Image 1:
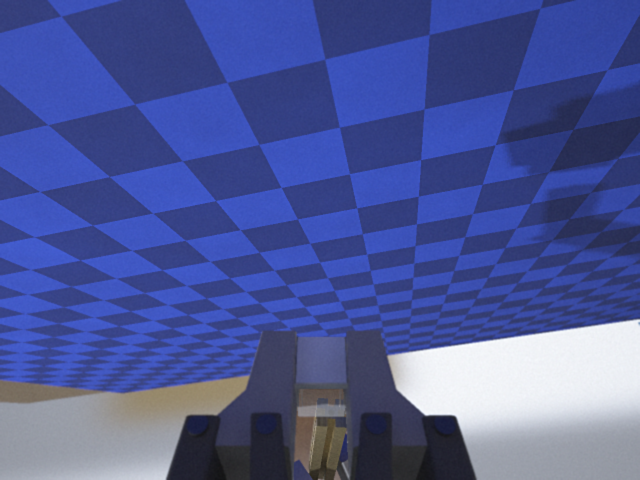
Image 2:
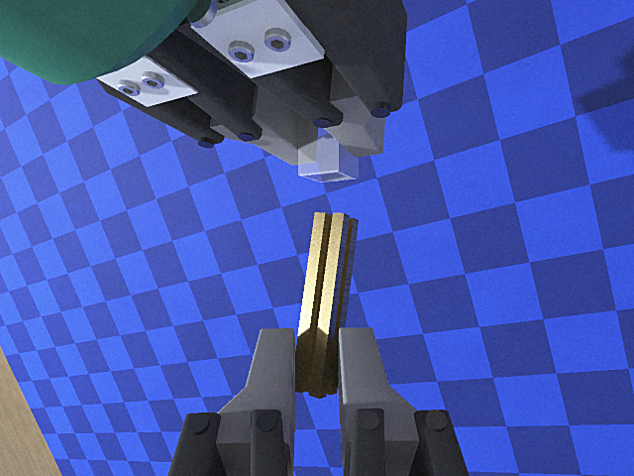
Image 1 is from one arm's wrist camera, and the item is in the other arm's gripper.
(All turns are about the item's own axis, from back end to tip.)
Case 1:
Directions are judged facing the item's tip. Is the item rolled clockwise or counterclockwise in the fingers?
Clockwise
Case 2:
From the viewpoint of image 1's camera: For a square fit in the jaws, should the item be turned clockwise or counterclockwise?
Counterclockwise
